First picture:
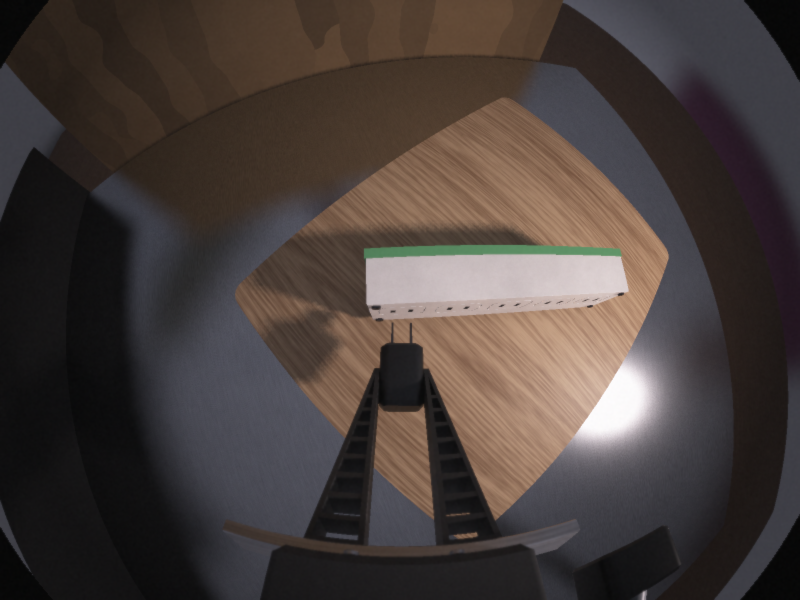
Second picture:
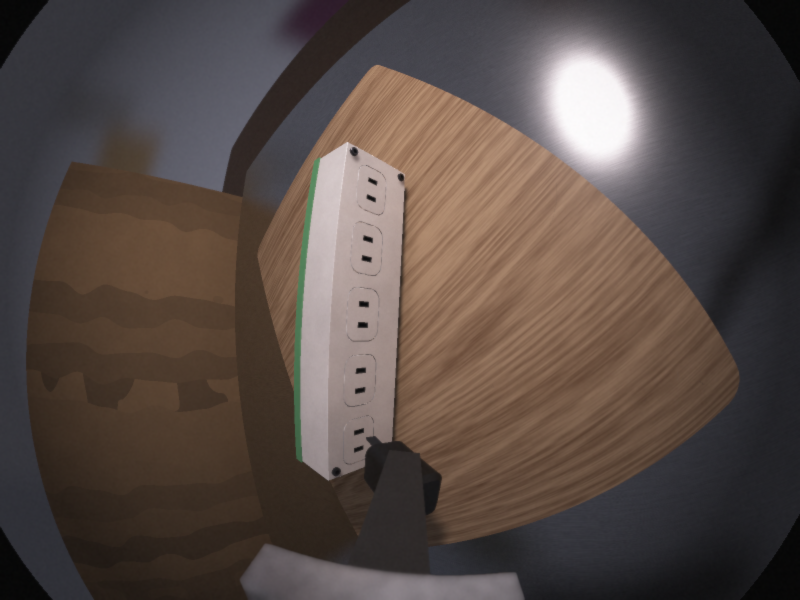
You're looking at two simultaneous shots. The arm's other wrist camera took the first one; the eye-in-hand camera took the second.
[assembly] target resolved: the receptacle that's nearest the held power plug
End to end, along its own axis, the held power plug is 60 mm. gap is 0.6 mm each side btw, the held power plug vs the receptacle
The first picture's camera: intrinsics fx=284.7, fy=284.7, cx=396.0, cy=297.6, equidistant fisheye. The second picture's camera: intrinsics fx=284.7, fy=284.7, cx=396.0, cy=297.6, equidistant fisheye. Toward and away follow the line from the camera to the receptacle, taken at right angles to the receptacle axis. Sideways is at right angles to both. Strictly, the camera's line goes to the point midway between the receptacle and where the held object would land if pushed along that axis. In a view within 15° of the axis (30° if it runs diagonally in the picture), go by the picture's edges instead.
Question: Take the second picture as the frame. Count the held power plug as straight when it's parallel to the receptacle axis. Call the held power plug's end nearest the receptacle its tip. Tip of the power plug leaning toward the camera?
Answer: No
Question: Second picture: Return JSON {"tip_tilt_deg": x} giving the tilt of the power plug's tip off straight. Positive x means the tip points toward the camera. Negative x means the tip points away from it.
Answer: {"tip_tilt_deg": -14.8}
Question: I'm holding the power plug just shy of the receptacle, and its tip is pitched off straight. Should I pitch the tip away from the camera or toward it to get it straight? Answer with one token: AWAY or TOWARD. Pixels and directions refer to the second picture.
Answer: TOWARD
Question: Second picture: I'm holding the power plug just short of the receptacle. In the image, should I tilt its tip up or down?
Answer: Down
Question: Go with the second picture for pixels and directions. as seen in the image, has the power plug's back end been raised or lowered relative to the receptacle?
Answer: it's been lowered.
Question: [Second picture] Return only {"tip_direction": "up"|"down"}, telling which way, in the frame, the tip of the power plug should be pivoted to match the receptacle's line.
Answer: {"tip_direction": "down"}
